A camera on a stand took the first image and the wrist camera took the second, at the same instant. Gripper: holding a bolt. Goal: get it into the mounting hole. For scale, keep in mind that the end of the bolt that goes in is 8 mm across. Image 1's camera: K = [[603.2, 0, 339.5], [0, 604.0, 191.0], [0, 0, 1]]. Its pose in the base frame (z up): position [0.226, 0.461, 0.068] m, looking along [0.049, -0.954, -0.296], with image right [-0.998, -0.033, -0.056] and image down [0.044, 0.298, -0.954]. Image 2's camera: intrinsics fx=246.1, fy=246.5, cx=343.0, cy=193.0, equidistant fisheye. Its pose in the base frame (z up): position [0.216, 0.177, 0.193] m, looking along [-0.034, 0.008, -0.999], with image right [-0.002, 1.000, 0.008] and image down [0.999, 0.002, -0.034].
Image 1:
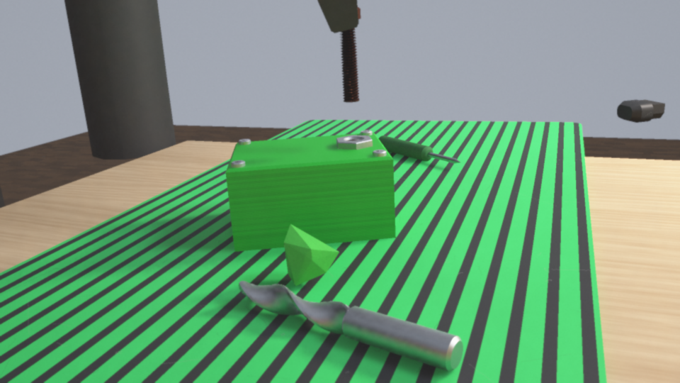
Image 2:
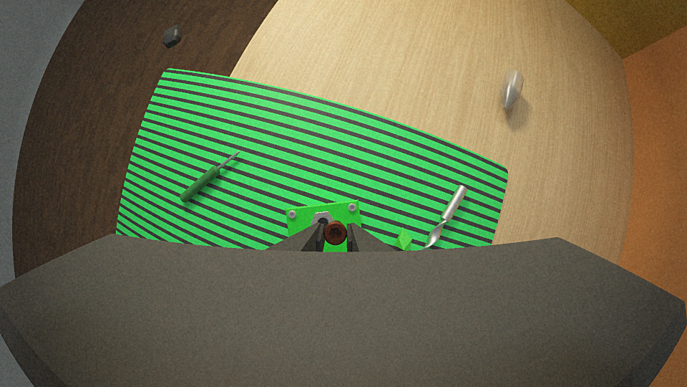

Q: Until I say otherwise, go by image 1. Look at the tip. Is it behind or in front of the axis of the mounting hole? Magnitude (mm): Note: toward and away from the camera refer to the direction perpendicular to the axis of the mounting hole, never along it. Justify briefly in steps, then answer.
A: Tip at [351, 101], mounting hole at [353, 138]
Gap along the axis ≈ 20.7 mm
Pushed straight in, it lands at [353, 143]
Its miss has a component of 4.9 px toward the viewer
Scale that way ≈ 0.44 px/mm
Offset = 4.9 / 0.44 = 11.1 mm
Final answer: in front, 11.1 mm
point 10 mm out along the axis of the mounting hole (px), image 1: [352, 119]
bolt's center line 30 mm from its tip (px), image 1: [348, 36]
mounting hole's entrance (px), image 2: [322, 223]
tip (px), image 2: [336, 225]
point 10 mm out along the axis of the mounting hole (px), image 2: [321, 224]
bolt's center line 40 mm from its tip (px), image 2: [335, 233]
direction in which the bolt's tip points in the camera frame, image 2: [-0.01, 0.04, 1.00]
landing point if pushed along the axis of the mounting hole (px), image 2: [337, 223]
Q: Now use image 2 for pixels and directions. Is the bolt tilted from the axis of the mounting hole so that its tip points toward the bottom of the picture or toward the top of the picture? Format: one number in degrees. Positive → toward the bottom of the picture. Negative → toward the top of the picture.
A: 0
